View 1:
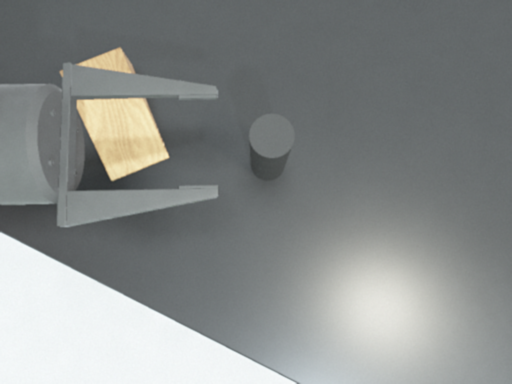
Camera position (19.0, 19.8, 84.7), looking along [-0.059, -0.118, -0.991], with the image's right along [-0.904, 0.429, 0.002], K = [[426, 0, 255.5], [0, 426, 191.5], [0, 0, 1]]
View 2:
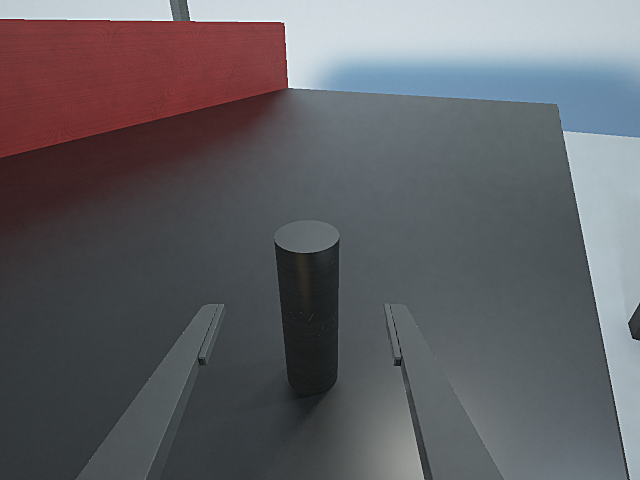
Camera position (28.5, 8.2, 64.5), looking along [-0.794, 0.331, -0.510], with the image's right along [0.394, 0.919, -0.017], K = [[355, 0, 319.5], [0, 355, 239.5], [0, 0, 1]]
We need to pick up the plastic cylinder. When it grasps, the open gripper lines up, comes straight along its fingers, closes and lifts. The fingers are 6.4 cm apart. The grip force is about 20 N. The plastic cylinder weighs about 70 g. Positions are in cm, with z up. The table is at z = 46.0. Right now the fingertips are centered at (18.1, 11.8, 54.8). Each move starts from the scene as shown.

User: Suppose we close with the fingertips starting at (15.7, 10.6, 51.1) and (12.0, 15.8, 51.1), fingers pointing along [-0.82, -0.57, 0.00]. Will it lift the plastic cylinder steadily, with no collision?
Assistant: Yes.

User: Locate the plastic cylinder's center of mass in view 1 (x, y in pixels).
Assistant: (269, 151)

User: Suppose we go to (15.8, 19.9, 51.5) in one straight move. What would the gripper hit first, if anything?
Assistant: The plastic cylinder
